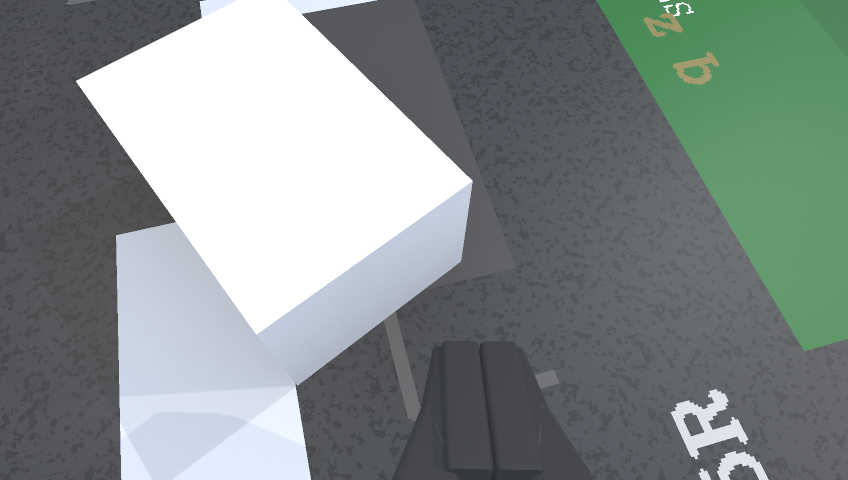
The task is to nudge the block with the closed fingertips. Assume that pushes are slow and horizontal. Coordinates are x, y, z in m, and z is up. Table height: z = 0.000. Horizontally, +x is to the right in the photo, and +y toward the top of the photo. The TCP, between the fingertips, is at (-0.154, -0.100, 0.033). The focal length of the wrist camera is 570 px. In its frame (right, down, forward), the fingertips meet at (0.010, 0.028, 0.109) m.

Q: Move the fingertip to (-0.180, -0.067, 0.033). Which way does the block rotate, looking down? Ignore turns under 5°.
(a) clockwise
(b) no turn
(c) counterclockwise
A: b

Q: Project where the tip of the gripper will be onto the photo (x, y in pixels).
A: (347, 235)

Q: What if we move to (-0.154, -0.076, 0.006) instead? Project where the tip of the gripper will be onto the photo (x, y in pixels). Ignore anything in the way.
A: (462, 313)

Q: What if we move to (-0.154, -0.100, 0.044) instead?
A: (481, 369)

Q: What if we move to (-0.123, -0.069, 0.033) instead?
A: (614, 240)
